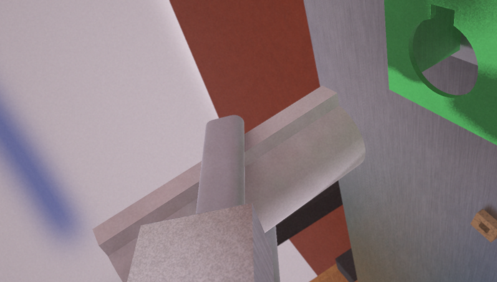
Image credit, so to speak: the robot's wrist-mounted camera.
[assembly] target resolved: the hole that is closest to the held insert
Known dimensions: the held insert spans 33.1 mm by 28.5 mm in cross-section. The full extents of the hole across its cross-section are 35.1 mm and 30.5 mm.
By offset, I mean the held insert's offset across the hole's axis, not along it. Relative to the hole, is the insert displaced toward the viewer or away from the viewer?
Away from the viewer
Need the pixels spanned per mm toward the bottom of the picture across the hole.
2.8
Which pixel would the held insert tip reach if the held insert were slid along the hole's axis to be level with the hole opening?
[429, 77]
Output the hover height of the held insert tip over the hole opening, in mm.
44
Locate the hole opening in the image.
[440, 59]
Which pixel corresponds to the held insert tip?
[336, 132]
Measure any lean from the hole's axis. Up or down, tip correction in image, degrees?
Down 3°
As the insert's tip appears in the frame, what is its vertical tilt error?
Tip tilted up
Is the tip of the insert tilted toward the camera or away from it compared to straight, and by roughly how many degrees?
Away from the camera, 5°
